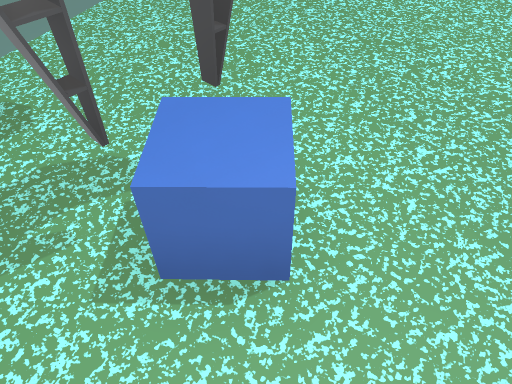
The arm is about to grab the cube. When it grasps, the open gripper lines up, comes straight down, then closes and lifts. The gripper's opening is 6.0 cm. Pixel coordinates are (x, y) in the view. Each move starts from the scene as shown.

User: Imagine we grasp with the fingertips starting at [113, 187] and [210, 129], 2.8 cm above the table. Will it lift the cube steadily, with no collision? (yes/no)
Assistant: no

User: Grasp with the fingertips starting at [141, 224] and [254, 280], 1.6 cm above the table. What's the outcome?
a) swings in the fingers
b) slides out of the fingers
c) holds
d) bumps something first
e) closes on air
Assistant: b

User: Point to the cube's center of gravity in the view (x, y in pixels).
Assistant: [225, 188]
